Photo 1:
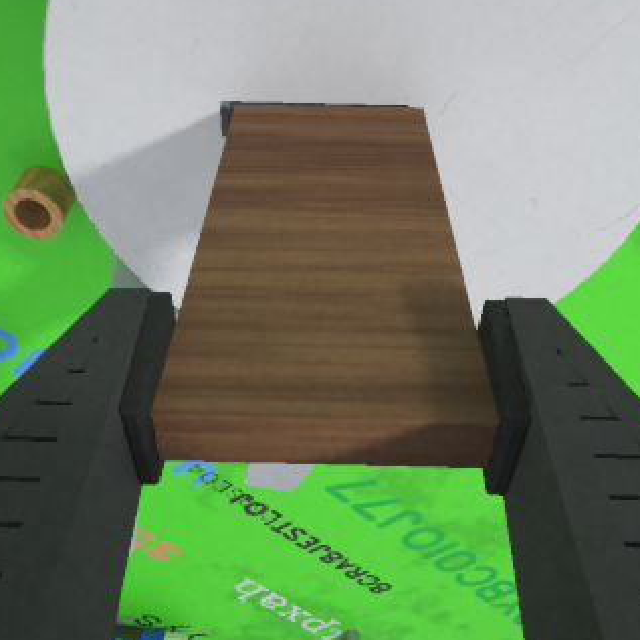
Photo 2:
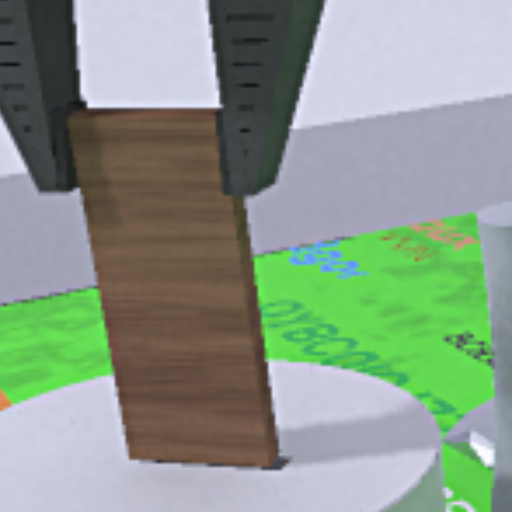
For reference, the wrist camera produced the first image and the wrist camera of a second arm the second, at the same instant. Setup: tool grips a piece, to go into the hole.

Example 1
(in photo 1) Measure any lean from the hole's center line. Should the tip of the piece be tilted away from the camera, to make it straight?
No
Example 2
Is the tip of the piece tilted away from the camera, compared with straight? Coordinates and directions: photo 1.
Yes
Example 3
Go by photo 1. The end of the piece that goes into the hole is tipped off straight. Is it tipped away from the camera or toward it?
away
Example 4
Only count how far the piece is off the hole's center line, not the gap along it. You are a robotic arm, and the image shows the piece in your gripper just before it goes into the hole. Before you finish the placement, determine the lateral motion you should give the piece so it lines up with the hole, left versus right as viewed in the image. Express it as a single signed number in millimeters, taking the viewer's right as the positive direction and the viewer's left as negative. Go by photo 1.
-2.4 mm
